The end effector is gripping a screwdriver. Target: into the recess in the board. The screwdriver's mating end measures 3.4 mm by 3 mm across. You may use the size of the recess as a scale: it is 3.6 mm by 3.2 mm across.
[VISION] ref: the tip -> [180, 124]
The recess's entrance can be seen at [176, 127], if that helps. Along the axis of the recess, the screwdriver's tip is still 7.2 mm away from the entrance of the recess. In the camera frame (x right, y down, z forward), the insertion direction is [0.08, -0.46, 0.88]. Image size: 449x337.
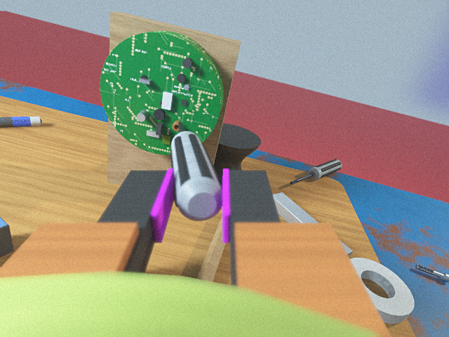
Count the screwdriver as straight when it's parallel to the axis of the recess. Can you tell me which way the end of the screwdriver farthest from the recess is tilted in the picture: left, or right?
Right

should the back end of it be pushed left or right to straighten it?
left

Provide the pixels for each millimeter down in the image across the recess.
1.4

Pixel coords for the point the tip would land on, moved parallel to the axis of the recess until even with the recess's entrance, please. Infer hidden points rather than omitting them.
[182, 120]

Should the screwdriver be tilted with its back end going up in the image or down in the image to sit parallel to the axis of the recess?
down

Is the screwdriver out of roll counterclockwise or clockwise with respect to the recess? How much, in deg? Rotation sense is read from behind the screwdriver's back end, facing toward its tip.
Hard to tell from this view: probably between 5 deg clockwise and 44 deg counterclockwise. A closer look or another angle would help.

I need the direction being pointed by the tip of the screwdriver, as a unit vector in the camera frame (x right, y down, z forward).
[-0.20, -0.37, 0.91]

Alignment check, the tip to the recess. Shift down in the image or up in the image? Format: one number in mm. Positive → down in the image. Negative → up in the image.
4.7

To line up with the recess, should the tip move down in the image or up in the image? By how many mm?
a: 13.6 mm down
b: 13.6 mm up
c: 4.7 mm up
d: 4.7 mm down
d

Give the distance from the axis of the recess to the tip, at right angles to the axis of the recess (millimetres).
6.7 mm
